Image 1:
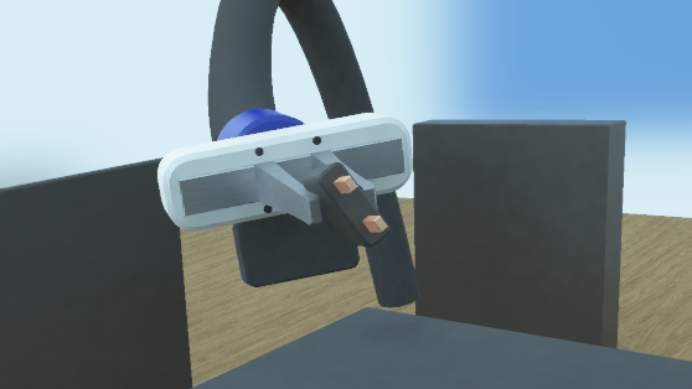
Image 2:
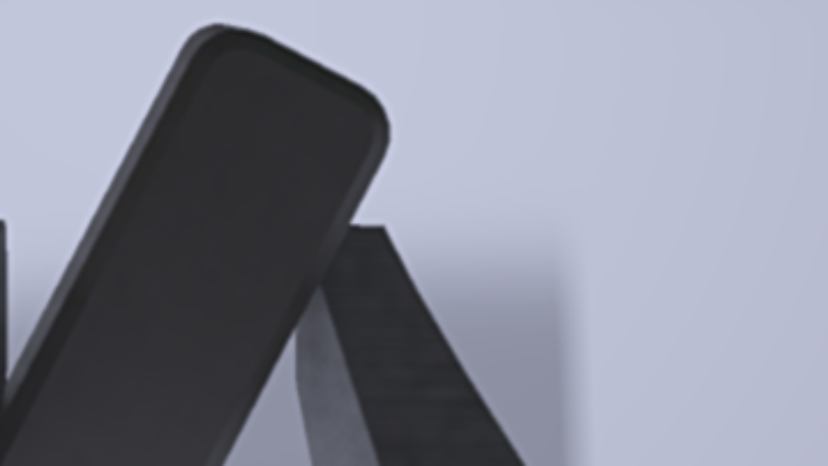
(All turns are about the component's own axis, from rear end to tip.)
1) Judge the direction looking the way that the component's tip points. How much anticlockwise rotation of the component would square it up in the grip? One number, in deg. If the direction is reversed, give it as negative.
27

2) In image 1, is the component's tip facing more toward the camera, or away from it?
toward

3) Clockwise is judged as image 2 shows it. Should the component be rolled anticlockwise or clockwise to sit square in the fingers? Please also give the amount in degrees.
27° anticlockwise
